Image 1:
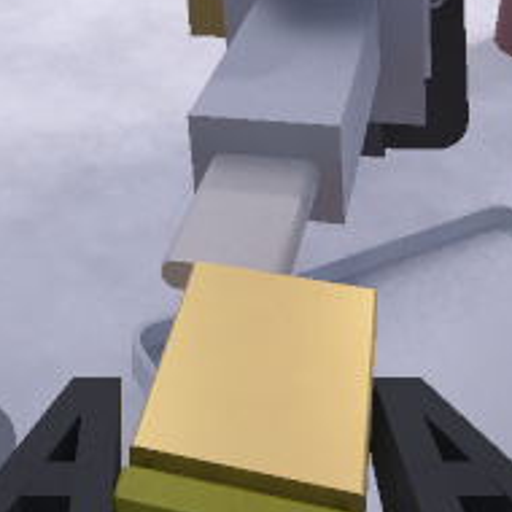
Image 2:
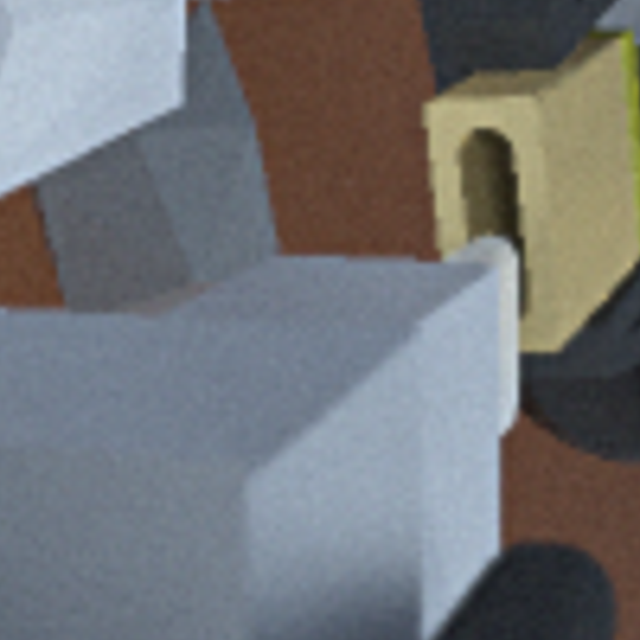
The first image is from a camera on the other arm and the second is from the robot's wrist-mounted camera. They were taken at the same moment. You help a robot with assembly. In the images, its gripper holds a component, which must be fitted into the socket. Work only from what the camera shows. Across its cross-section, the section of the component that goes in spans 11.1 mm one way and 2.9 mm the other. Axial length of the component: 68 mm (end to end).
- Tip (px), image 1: (220, 280)
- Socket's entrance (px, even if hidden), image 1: (282, 309)
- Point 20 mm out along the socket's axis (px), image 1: (308, 176)
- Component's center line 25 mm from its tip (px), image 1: (279, 133)
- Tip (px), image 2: (493, 332)
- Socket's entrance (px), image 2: (493, 227)
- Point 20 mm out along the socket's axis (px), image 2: (369, 333)
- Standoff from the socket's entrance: 2.1 mm
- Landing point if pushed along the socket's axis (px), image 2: (504, 321)
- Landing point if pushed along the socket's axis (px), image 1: (215, 297)

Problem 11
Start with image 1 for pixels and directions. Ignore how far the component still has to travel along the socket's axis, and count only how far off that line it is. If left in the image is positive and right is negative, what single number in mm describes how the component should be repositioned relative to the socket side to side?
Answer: -5.3 mm

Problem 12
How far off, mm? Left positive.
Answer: 5.3 mm

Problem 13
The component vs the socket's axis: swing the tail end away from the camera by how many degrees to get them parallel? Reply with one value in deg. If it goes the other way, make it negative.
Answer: 1

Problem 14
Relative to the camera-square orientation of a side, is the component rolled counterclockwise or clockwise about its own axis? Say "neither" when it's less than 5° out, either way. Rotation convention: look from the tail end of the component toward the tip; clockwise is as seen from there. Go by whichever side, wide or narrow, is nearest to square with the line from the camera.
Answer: Clockwise

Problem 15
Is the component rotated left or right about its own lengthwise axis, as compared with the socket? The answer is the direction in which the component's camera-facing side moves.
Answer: Left

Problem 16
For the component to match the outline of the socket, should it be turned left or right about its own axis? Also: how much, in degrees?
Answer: 5° right

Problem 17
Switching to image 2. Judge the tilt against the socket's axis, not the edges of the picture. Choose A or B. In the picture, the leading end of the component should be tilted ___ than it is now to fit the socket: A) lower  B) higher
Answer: B

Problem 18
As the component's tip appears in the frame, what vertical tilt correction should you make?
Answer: Tip tilted up

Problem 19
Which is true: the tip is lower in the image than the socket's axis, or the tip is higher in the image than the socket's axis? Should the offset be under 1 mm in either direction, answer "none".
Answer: Lower
